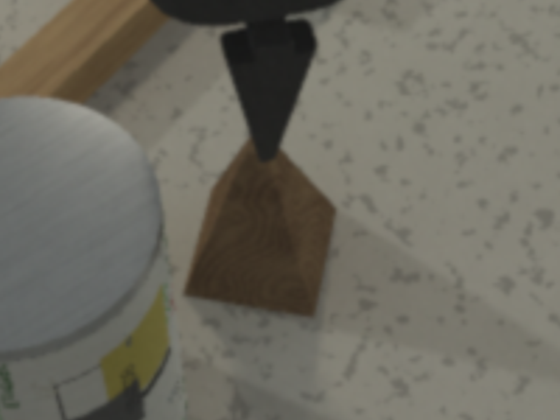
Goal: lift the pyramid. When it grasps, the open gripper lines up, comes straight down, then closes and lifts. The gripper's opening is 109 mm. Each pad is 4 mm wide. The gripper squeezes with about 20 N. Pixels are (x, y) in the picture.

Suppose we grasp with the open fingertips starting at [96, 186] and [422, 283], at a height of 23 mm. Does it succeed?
Yes
